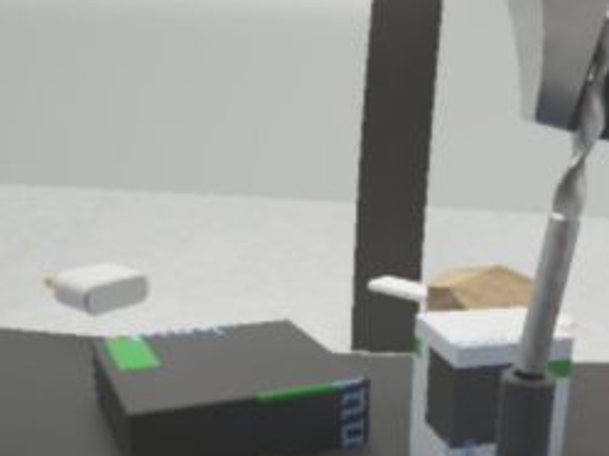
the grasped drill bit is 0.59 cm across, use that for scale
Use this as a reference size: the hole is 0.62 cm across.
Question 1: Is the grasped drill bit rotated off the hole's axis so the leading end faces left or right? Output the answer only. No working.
Left
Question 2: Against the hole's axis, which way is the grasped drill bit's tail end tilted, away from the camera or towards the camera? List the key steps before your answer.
If it were straight, the grasped drill bit would be seen about 70° from end-on
It's seen about 73° from end-on
Its tail end leans 73 - 70 = 3° away from the camera, so its leading end points towards the camera
=> Away
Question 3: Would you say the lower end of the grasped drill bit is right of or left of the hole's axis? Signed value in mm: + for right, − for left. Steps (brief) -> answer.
Leading end at (529, 370), hole at (529, 374)
Gap along the axis ≈ 1.5 mm
Pushed straight in, it lands at (528, 378)
Its miss has a component of 0.7 px left
Scale that way ≈ 5.38 px/mm
Offset = 0.7 / 5.38 = 0.1 mm
=> -0.1
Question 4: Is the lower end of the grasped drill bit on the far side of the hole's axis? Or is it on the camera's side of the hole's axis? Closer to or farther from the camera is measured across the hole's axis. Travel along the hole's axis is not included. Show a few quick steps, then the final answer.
Leading end at (529, 370), hole at (529, 374)
Gap along the axis ≈ 1.5 mm
Pushed straight in, it lands at (528, 378)
Its miss has a component of 3.8 px towards the camera
Scale that way ≈ 1.89 px/mm
Offset = 3.8 / 1.89 = 2.0 mm
=> Camera's side
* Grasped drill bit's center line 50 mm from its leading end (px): (592, 102)
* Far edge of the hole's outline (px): (530, 369)
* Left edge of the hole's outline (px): (513, 373)
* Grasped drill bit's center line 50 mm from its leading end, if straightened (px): (555, 96)
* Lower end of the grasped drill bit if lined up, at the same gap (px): (530, 367)
